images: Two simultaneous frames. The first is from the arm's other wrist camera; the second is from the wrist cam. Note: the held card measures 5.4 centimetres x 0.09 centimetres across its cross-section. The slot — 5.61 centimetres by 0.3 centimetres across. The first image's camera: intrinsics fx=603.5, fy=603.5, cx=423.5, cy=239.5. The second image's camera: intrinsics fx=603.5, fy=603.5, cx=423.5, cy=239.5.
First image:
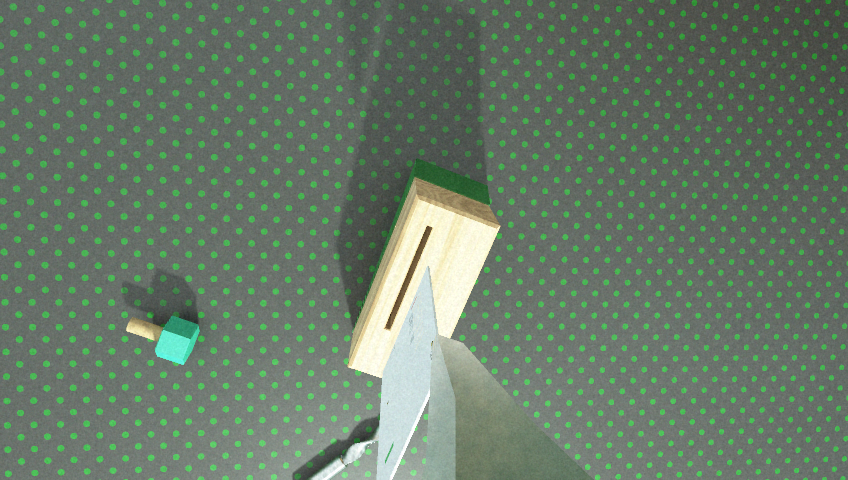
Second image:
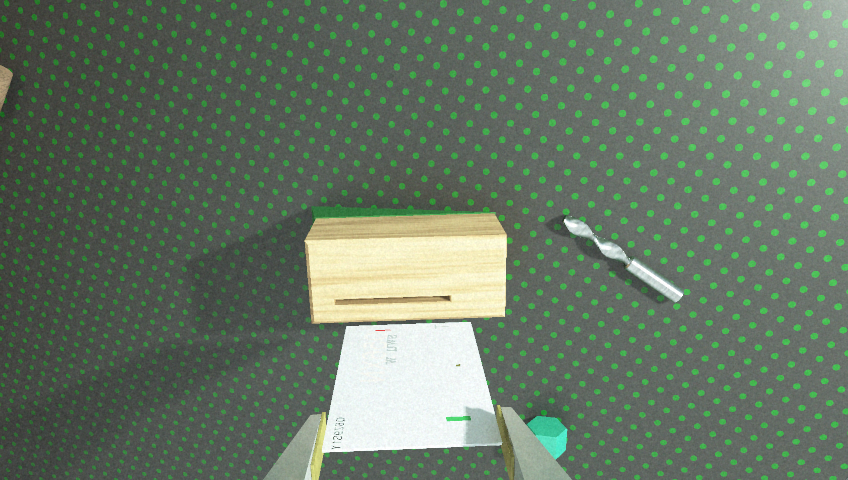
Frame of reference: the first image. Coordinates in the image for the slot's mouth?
(408, 279)

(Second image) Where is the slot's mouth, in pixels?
(392, 300)

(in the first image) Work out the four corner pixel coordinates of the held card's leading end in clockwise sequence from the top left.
(426, 268), (428, 268), (385, 370), (383, 369)

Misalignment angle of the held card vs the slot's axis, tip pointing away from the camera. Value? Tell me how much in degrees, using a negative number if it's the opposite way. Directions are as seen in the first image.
0

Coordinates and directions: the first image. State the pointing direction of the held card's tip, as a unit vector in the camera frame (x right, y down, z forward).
[-0.04, -0.29, 0.96]

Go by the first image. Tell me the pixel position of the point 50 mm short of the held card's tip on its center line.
(406, 379)

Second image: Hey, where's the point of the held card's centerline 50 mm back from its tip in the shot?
(410, 384)

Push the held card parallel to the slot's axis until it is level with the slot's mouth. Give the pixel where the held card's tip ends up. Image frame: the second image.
(407, 297)

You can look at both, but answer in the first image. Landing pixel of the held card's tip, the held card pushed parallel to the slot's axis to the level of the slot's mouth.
(404, 293)

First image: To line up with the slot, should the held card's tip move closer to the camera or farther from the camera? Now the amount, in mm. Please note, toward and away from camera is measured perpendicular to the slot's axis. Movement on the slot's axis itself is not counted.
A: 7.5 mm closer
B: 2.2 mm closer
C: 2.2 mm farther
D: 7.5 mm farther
A

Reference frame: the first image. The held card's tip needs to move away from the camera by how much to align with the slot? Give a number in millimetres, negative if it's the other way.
-7.5

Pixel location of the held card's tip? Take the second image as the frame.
(408, 324)

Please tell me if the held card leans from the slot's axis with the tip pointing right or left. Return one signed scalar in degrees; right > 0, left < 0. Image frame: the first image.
0

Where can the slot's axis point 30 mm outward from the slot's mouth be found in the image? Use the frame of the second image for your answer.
(391, 327)

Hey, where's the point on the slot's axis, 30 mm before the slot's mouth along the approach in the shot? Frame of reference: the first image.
(408, 304)

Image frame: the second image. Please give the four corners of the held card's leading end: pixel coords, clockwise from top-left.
(349, 325), (467, 321), (467, 323), (349, 327)

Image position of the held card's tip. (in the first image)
(405, 320)

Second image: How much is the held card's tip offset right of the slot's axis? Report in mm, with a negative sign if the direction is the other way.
7.5

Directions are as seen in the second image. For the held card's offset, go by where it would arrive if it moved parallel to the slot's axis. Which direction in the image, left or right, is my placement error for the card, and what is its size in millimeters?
Right, 7.5 mm
